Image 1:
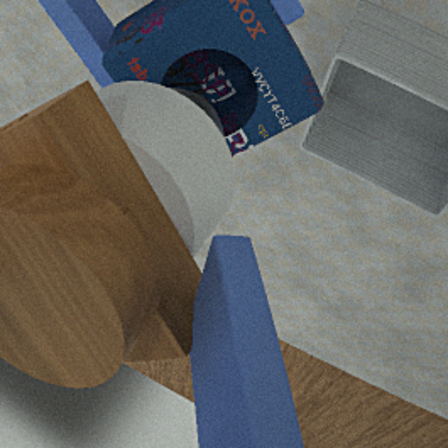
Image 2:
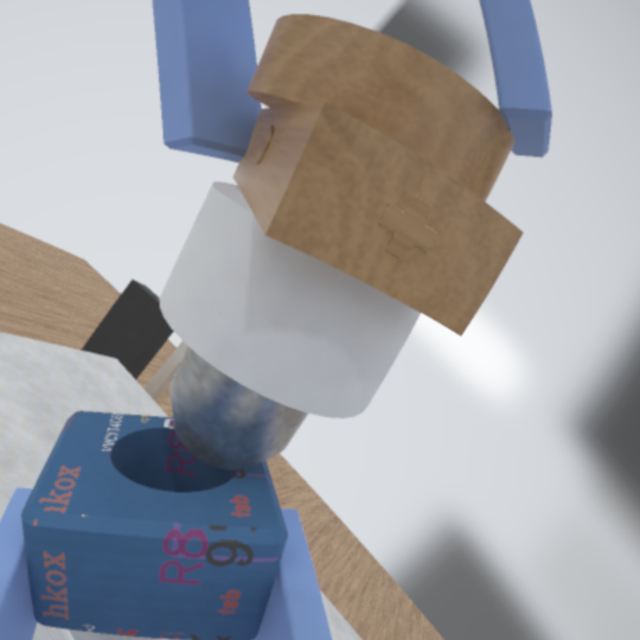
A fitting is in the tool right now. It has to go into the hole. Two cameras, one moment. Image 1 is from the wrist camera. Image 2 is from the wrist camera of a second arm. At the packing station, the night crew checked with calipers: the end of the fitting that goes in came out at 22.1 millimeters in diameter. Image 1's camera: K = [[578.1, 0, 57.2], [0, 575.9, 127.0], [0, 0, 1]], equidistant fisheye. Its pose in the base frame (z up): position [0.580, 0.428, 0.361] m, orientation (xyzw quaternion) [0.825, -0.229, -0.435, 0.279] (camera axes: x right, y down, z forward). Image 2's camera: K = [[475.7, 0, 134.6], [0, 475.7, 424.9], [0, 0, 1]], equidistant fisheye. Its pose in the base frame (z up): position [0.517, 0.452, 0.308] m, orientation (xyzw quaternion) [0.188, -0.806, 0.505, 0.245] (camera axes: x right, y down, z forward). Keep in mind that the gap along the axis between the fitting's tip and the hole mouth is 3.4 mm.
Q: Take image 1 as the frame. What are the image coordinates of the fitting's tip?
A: (187, 123)

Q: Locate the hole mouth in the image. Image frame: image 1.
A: (208, 95)

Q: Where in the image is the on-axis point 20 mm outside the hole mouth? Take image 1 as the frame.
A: (210, 138)

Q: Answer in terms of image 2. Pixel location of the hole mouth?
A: (175, 456)

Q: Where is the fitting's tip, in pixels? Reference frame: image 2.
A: (216, 436)

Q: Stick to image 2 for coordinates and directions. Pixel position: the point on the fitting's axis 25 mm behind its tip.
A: (283, 314)

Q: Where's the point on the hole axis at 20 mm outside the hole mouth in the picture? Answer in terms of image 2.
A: (185, 343)

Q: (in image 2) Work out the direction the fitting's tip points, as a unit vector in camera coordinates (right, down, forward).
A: [-0.31, 0.73, 0.60]

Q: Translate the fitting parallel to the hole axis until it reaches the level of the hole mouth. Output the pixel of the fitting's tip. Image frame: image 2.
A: (214, 453)

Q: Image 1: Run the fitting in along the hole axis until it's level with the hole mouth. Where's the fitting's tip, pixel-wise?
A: (187, 116)

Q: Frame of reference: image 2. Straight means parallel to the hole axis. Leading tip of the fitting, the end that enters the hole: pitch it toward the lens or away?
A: Toward the lens

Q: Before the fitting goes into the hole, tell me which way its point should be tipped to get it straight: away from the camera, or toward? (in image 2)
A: Toward

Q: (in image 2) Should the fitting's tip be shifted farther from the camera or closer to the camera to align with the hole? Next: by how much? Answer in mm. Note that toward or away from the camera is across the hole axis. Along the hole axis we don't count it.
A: 3 mm closer

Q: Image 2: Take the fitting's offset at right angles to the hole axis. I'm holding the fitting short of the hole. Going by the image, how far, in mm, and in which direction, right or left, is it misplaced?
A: 7 mm, right

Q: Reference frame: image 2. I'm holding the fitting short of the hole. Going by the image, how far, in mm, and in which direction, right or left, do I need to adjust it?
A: 7 mm, left

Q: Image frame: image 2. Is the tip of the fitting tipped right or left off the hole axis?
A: left
